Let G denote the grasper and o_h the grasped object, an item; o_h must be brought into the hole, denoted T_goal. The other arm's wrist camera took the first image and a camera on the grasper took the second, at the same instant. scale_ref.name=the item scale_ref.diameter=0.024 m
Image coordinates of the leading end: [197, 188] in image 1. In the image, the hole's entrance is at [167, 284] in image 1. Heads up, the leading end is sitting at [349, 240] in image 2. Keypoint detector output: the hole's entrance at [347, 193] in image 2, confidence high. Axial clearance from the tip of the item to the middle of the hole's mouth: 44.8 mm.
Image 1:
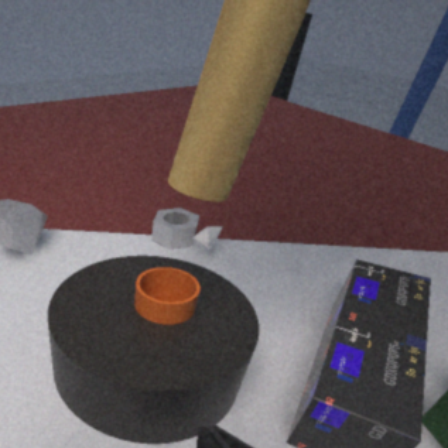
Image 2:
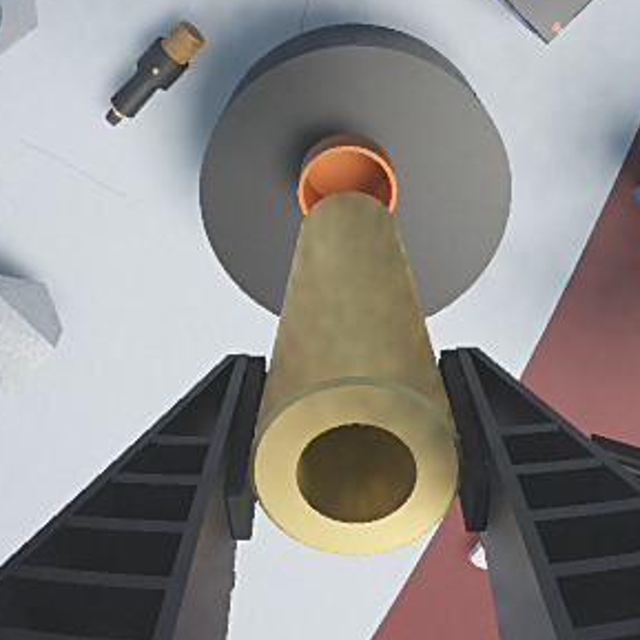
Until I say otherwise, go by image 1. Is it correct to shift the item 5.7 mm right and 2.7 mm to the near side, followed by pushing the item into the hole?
Not yet. That move goes the wrong way. Swing the item's rear end 10 deg left and 5 deg to the near side, pivoting on its leading end. Shift the item 5.7 mm left and 2.7 mm to the near side. Then slide it straight in.

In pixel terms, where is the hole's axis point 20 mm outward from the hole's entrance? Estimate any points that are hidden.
[173, 246]

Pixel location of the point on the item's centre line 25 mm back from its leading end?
[223, 117]

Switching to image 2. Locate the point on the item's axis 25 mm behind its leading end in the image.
[350, 271]

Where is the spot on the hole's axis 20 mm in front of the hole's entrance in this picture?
[348, 221]

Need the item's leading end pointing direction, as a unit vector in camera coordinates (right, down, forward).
[-0.03, -0.17, 0.98]

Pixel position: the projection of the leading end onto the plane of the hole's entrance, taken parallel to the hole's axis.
[347, 173]

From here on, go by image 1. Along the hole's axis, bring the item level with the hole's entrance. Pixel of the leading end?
[180, 283]

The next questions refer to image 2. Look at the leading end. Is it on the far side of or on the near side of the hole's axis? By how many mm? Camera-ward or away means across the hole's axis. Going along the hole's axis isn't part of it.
6.3 mm to the near side

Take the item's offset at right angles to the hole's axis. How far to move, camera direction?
6.3 mm away from the camera.
